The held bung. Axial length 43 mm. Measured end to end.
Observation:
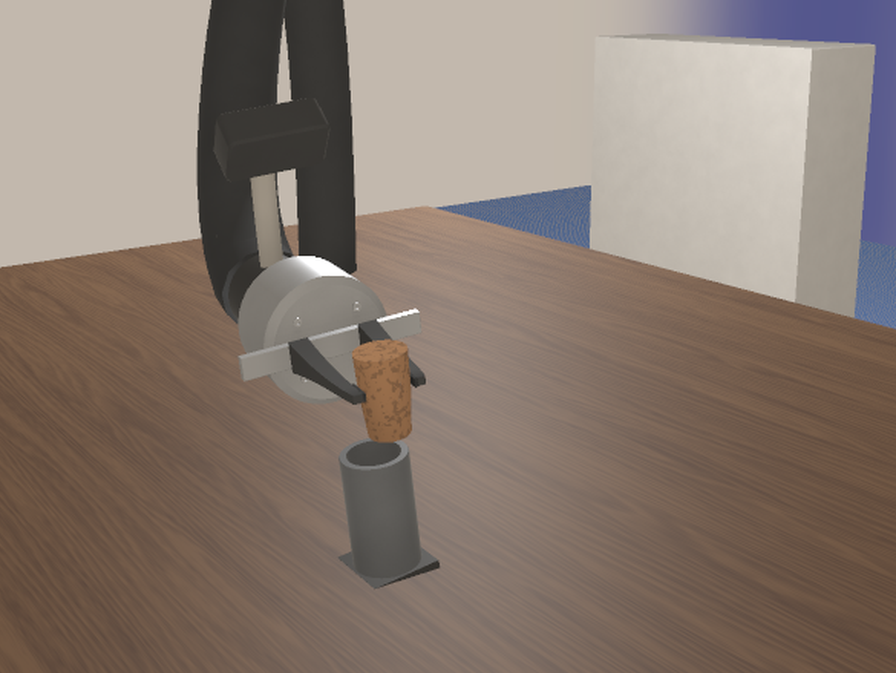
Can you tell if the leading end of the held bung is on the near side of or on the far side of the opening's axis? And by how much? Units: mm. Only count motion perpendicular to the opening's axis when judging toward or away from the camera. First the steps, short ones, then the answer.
Tip at (390, 432), opening at (373, 452)
Gap along the axis ≈ 0.2 mm
Pushed straight in, it lands at (390, 432)
Its miss has a component of 17.8 px to the far side
Scale that way ≈ 0.93 px/mm
Offset = 17.8 / 0.93 = 19.1 mm
So: far side, 19.1 mm

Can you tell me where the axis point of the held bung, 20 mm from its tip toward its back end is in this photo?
(385, 395)

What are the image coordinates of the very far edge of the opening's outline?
(372, 440)

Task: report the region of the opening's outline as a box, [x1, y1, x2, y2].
[346, 440, 401, 466]

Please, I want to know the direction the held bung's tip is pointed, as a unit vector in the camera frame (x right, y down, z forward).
[0.11, 0.95, 0.28]

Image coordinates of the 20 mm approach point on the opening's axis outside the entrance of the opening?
(368, 414)

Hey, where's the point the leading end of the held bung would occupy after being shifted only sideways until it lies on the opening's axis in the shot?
(373, 452)
